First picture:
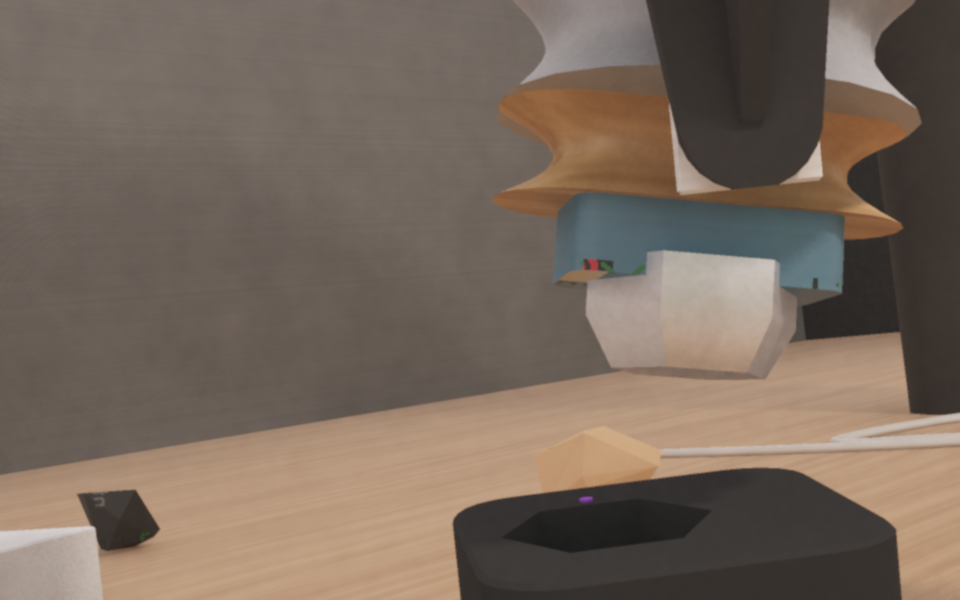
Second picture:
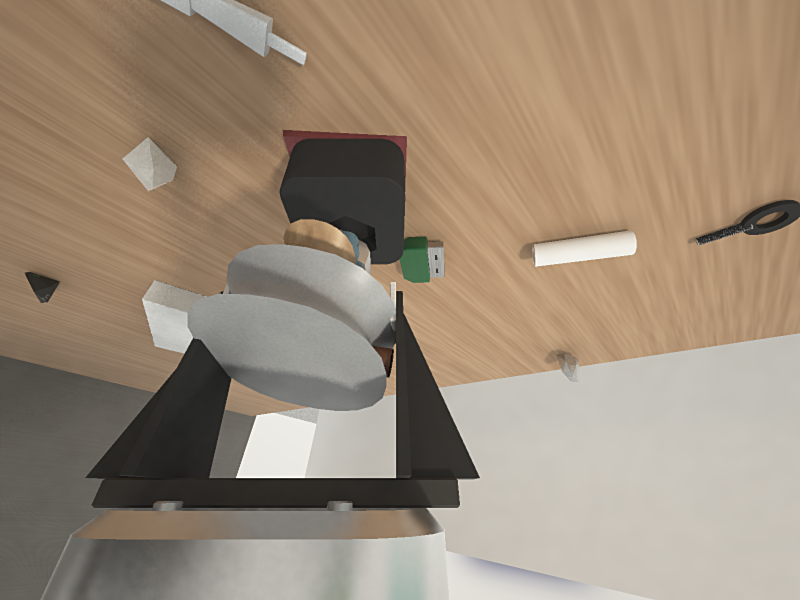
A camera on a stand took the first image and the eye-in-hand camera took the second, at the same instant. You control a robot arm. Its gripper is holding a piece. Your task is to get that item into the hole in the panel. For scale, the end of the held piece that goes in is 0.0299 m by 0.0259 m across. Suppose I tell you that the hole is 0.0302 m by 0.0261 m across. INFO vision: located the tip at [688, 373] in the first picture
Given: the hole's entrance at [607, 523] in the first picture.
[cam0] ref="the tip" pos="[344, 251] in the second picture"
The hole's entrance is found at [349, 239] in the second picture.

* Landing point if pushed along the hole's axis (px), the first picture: [701, 513]
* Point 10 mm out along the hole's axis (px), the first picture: [600, 453]
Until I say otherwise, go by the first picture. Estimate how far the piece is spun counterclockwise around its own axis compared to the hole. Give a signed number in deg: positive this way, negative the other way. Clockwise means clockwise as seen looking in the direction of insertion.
0
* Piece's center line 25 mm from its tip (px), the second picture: [324, 293]
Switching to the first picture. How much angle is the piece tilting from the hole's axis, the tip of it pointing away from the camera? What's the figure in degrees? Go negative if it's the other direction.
-12
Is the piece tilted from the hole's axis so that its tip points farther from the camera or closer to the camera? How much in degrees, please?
12 degrees closer
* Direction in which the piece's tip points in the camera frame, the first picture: [-0.07, 0.99, -0.11]
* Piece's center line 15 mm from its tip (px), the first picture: [694, 266]
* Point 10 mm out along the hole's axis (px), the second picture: [347, 254]
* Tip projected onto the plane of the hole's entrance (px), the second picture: [348, 218]
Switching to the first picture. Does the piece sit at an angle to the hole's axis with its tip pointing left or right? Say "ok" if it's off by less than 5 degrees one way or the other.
Left
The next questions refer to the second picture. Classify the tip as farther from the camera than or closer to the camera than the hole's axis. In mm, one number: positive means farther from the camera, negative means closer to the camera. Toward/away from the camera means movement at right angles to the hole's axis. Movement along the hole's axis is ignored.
-13.2
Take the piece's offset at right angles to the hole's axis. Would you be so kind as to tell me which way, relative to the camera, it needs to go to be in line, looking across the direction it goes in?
Away from the camera
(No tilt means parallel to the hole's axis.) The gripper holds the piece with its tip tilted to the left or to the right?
The tip is tilted to the right.
